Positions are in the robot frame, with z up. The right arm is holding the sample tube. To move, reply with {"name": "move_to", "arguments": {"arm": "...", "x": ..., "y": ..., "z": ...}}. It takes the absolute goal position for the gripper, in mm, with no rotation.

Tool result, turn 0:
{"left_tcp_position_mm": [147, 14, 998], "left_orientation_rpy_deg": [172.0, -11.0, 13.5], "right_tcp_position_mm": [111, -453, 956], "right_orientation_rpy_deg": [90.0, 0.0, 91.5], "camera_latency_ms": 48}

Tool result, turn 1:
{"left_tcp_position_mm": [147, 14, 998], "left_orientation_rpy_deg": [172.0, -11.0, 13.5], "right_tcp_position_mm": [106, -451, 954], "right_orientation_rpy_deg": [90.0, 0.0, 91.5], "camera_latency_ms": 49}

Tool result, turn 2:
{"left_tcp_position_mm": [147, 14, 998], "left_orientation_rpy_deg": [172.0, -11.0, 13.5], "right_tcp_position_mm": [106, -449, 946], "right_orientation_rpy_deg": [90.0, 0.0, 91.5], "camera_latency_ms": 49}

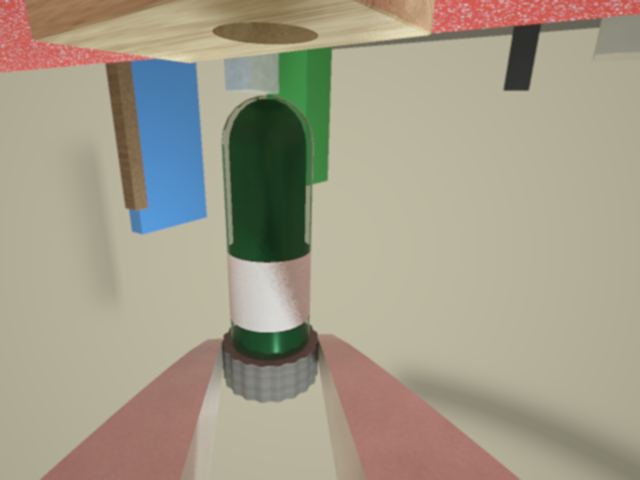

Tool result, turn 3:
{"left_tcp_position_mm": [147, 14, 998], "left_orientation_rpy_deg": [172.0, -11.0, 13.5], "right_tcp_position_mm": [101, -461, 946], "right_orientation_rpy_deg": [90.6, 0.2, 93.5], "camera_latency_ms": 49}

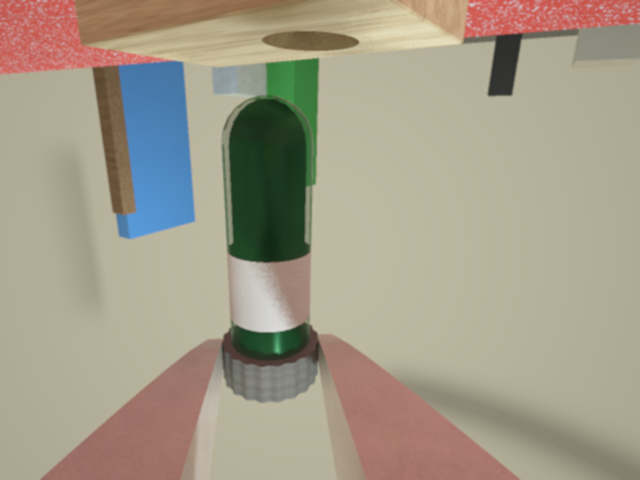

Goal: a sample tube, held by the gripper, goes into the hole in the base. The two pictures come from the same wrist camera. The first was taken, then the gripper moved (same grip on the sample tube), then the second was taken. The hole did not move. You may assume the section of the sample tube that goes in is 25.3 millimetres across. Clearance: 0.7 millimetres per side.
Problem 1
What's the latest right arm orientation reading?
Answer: [90.6, 0.2, 93.5]
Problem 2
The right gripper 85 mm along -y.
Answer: {"name": "move_to", "arguments": {"arm": "right", "x": 101, "y": -546, "z": 946}}
